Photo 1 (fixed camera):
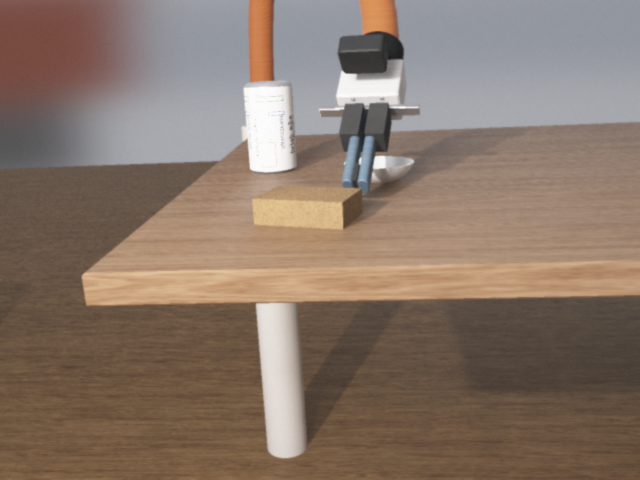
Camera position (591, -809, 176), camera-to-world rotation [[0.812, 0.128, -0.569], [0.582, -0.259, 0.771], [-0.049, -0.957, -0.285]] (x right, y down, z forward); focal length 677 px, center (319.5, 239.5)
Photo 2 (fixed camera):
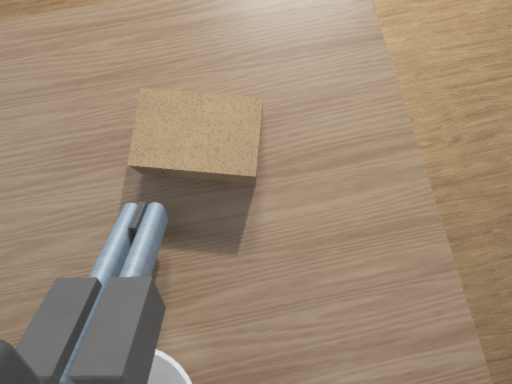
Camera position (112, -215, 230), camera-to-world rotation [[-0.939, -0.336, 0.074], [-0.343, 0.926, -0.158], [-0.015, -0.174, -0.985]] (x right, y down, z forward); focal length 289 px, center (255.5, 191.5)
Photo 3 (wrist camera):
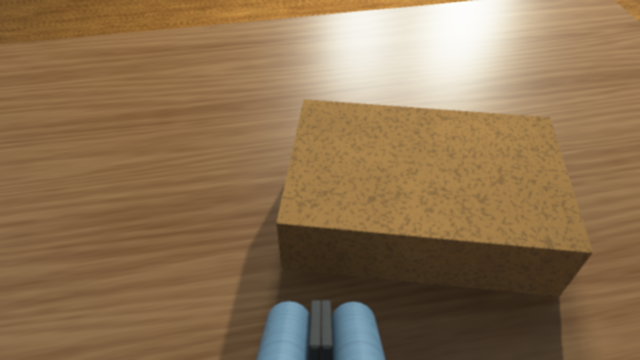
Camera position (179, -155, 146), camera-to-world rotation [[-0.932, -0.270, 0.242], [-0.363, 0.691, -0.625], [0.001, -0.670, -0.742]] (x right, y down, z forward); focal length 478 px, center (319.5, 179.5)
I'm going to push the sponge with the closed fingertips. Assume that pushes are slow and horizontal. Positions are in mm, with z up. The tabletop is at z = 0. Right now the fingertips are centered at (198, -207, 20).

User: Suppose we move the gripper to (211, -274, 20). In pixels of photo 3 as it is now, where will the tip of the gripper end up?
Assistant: (354, 161)

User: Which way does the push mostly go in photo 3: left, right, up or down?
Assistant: up

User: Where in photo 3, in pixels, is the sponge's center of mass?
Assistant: (421, 189)

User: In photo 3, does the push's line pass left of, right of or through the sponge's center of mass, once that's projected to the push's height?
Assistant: Left of it

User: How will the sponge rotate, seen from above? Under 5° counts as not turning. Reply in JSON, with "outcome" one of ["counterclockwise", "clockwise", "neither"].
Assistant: {"outcome": "clockwise"}

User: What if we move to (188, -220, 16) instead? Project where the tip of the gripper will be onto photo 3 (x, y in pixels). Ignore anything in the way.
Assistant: (369, 315)

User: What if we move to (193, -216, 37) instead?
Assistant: (355, 284)
